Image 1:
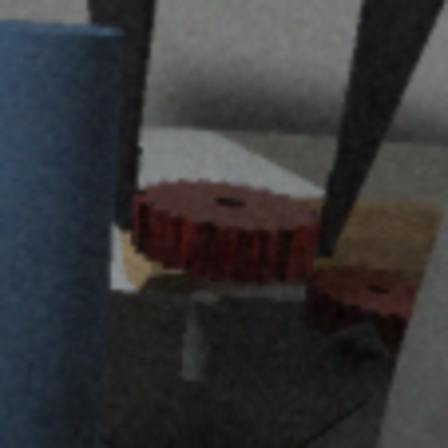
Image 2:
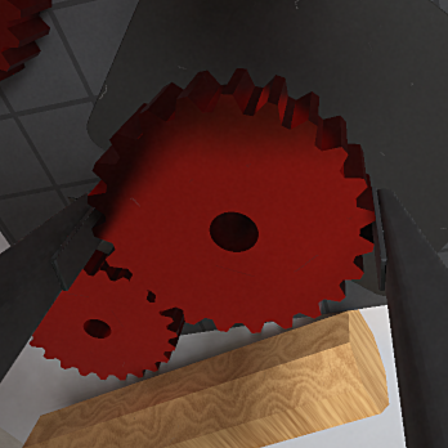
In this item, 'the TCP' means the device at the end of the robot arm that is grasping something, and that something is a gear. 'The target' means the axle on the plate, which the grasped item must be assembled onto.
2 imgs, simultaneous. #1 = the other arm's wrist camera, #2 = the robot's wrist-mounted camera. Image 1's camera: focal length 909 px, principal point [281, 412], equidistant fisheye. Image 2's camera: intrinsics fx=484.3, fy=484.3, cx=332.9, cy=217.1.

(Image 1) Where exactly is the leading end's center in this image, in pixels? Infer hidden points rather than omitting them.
[222, 251]
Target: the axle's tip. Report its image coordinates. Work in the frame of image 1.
[204, 296]
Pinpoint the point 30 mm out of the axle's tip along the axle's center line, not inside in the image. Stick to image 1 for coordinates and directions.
[217, 202]
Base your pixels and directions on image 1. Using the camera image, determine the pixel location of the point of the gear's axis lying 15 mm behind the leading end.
[229, 204]
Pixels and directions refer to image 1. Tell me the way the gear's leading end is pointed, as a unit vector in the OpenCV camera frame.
[-0.15, 0.88, 0.45]
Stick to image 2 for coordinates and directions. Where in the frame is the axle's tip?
[269, 162]
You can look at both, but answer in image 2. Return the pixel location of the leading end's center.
[246, 193]
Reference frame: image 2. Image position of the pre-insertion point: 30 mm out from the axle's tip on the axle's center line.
[252, 230]
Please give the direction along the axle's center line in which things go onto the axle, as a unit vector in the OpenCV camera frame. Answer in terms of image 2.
[0.00, -0.54, 0.84]
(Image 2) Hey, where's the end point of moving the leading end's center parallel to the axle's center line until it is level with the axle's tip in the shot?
[255, 163]
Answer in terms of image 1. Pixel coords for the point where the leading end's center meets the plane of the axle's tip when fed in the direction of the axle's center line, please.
[216, 298]
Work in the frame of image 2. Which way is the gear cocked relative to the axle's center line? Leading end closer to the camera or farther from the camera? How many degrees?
0 deg
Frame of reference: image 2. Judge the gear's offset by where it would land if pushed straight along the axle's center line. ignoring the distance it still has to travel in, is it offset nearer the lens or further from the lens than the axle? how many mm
further from the lens, 1 mm
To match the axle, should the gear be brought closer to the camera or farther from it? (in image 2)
Closer
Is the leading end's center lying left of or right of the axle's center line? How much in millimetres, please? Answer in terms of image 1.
right, 3 mm
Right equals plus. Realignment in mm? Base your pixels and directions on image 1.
-3 mm
